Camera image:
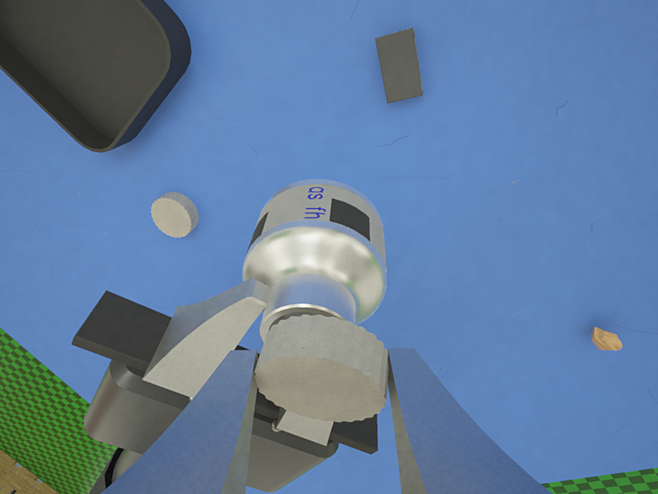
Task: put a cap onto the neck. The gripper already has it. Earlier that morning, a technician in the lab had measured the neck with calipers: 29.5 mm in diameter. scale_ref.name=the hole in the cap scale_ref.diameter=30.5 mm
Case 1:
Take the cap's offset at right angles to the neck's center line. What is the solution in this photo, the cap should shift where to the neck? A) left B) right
A
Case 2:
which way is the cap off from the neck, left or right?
right
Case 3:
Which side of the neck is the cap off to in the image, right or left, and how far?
Right, 6 mm
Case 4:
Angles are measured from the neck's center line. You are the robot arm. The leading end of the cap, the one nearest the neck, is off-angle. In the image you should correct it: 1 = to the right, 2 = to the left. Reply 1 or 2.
2
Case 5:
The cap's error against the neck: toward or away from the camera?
Toward
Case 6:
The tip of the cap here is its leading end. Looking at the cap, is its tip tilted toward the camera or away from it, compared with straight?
toward
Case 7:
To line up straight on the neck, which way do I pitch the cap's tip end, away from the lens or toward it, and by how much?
Away from the lens, 6°
